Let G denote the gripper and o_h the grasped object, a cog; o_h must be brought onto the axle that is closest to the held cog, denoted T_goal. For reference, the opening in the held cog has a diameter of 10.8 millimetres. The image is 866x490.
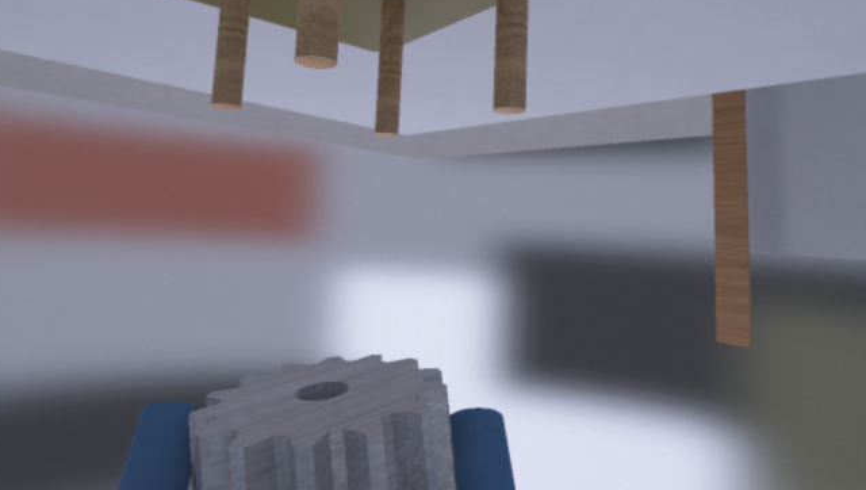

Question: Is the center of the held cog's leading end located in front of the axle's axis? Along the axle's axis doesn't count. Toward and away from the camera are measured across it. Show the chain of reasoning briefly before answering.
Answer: Leading end at [322, 390], axle at [315, 62]
Gap along the axis ≈ 70.8 mm
Pushed straight on, it lands at [344, 48]
Its miss has a component of 17.0 px toward the viewer
Scale that way ≈ 1.4 px/mm
Offset = 17.0 / 1.4 = 12.1 mm
Final answer: Yes
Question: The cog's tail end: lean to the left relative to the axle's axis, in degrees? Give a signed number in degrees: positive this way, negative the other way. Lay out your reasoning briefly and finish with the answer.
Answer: Leading end at [322, 390]
10 mm back along its center line: [326, 442]
If it were straight, that would be at [318, 443]
The difference has a component of 7.7 px to the right
At about 5.09 px/mm, that's 7.7 / 5.09 = 1.5 mm
Its tail end leans asin(1.5 / 10) = 9° that way, so its leading end points to the left
Final answer: -9
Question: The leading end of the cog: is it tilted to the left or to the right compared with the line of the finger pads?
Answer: Left
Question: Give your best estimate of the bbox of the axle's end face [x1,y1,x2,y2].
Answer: [294, 55, 336, 69]
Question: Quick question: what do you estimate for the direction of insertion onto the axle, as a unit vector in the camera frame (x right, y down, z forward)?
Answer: [0.05, -0.99, 0.11]
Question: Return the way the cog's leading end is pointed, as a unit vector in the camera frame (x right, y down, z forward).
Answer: [-0.10, -0.99, 0.10]
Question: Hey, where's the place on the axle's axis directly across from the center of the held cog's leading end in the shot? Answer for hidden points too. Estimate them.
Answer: [293, 372]
